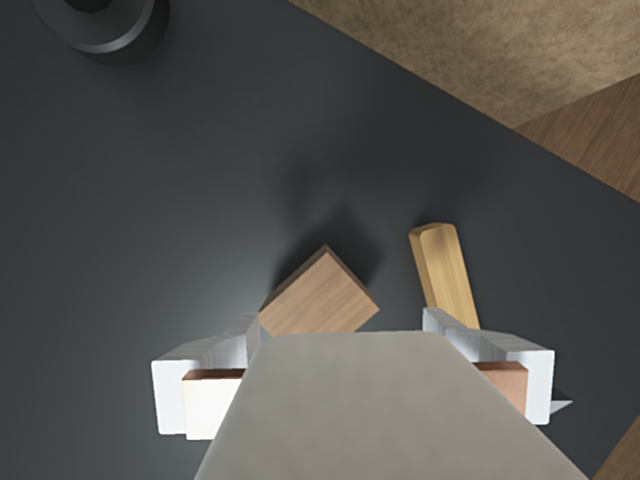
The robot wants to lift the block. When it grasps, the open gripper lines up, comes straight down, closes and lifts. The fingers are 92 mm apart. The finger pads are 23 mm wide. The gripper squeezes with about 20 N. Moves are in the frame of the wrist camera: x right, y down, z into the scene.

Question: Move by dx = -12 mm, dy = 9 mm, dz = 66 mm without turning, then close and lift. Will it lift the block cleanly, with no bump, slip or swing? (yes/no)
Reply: no
